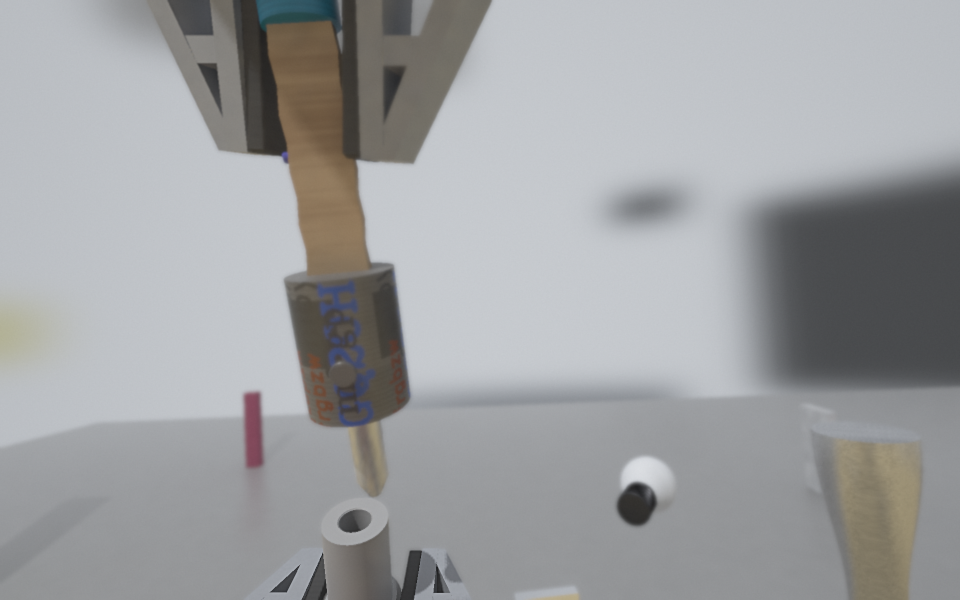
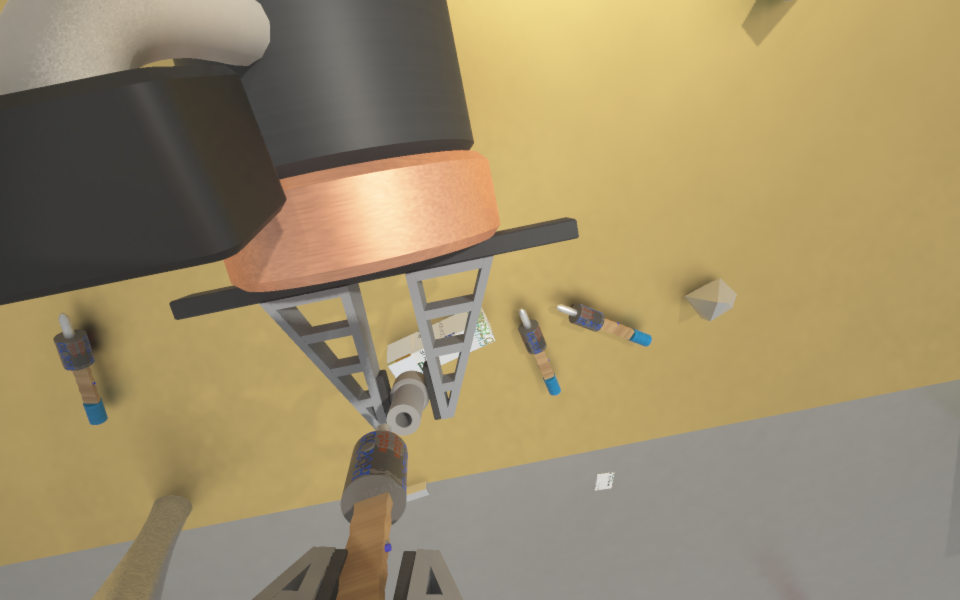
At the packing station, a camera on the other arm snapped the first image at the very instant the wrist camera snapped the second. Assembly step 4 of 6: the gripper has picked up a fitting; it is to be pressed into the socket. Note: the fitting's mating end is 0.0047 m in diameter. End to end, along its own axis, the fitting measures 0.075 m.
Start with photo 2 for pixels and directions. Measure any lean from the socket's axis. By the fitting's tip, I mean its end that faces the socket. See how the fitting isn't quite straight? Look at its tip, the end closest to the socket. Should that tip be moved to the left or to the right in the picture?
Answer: Right
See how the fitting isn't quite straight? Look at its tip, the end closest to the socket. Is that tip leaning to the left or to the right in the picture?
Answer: Left
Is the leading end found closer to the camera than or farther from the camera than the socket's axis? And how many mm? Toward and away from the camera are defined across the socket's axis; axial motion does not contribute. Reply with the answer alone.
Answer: 0 mm
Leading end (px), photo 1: [375, 492]
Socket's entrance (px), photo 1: [355, 519]
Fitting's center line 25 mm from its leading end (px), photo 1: [349, 327]
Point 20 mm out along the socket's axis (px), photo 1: [346, 401]
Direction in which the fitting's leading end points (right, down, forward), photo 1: [0.08, 0.97, 0.23]
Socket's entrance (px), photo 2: [403, 420]
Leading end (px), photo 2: [384, 426]
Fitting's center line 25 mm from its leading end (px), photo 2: [376, 481]
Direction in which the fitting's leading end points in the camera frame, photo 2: [-0.13, -0.24, 0.96]
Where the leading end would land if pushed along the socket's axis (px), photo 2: [388, 414]
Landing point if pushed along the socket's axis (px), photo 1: [377, 532]
